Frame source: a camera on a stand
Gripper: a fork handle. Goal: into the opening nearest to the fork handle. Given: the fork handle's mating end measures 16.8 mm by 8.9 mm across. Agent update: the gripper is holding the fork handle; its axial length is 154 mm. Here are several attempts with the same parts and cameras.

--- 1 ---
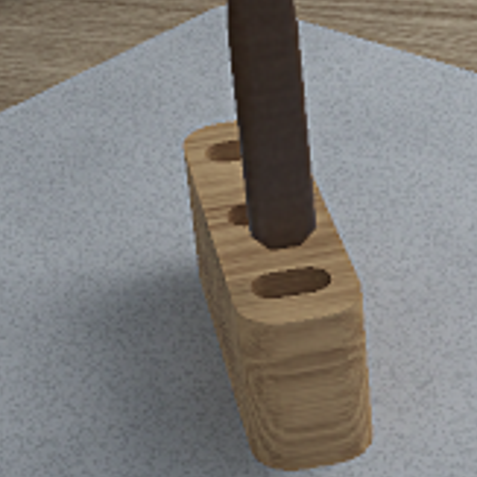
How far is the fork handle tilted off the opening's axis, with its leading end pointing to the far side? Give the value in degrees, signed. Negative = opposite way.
0
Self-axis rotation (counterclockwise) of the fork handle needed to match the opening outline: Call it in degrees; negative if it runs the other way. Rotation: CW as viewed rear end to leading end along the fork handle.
0
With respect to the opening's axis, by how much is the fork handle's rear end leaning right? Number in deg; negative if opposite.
0
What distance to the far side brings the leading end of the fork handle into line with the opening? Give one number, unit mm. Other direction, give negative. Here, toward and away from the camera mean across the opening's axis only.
-2
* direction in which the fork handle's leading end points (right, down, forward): [0.12, 0.87, 0.48]
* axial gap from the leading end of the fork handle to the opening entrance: 11 mm

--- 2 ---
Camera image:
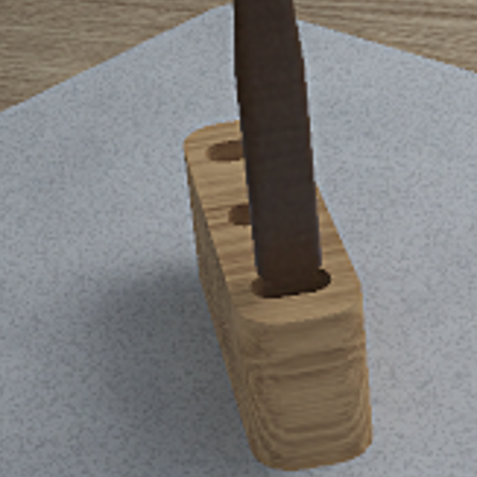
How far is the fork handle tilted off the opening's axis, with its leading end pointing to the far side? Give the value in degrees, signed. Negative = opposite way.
0
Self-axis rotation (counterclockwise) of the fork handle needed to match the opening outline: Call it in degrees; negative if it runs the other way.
0
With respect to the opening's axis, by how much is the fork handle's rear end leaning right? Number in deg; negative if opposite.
0
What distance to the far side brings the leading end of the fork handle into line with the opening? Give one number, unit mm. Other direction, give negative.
0
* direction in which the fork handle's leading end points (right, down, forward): [0.12, 0.87, 0.47]
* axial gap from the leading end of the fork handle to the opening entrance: 1 mm

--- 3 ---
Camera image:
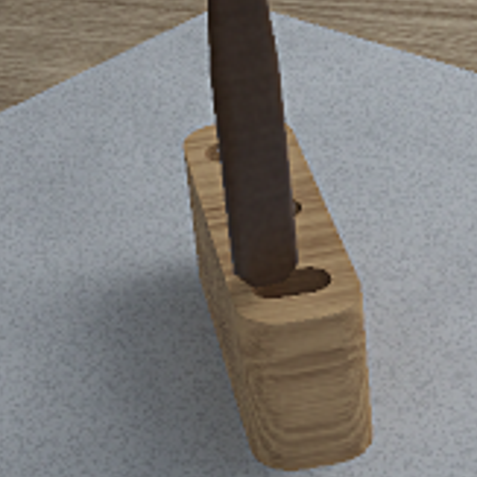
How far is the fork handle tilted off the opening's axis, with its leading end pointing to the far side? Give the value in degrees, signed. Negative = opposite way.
-2
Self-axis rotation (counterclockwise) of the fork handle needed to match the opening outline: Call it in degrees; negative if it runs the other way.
-6
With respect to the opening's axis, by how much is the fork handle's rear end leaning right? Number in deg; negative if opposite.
0
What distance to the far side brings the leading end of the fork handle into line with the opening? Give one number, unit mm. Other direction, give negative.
1
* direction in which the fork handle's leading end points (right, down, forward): [0.12, 0.89, 0.44]
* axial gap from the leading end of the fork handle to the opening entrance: 2 mm

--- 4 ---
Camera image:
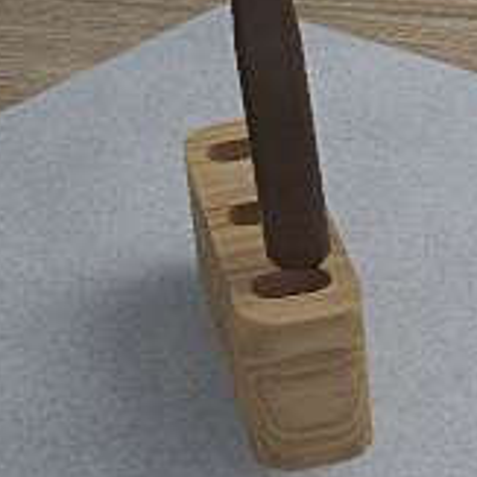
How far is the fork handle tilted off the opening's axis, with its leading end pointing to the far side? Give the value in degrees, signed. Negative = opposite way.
-14
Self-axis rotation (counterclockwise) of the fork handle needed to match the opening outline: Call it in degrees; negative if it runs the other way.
20
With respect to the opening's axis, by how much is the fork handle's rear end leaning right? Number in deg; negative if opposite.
-3
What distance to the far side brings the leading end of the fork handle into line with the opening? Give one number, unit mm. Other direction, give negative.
-5
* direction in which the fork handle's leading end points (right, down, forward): [0.16, 0.95, 0.25]
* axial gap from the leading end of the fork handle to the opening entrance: 1 mm

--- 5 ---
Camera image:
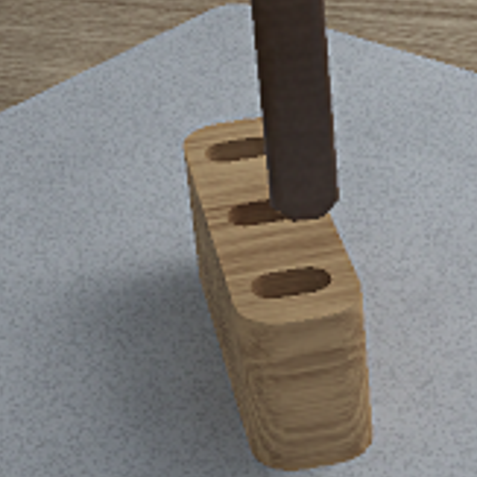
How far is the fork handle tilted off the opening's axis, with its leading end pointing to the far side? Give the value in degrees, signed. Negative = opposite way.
0
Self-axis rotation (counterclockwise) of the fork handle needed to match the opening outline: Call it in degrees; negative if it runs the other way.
3
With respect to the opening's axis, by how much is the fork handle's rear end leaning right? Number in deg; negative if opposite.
0
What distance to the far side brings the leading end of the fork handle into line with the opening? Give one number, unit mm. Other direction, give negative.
3
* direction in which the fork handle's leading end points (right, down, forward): [0.11, 0.87, 0.47]
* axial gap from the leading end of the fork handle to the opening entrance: 21 mm

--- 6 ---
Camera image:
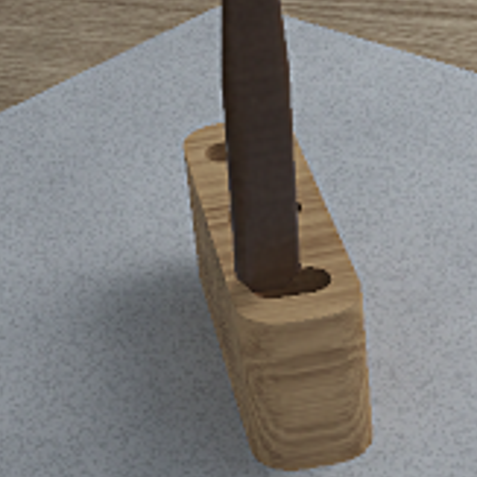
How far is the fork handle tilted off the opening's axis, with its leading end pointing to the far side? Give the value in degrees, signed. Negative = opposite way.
-5
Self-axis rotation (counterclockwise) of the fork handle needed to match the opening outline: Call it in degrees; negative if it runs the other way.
-10
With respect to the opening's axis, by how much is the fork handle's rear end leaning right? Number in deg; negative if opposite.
2
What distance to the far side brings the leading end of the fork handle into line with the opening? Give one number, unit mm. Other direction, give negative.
1
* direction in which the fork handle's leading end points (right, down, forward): [0.08, 0.91, 0.40]
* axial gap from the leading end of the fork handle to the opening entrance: 1 mm
